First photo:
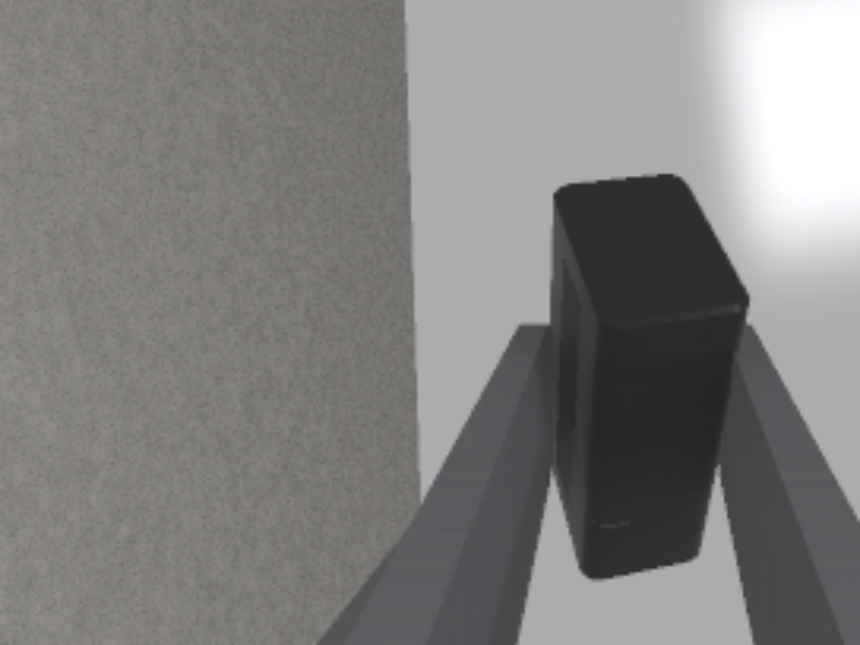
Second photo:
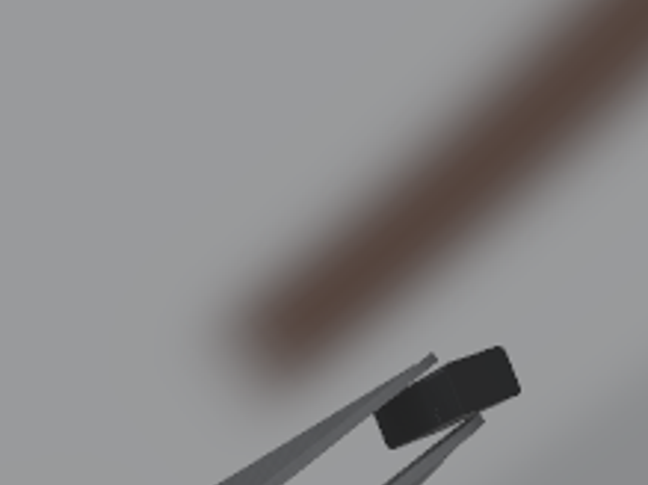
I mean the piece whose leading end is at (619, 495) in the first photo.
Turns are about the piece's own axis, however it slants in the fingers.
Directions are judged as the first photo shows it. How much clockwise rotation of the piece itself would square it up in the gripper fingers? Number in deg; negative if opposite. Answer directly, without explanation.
16
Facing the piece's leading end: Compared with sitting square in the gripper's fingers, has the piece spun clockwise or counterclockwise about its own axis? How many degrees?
Clockwise, 16°
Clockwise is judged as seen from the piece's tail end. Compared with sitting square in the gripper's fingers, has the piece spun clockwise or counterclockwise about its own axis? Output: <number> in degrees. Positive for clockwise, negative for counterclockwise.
-16
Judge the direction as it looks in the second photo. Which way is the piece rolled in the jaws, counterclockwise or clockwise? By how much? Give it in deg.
Clockwise, 16°
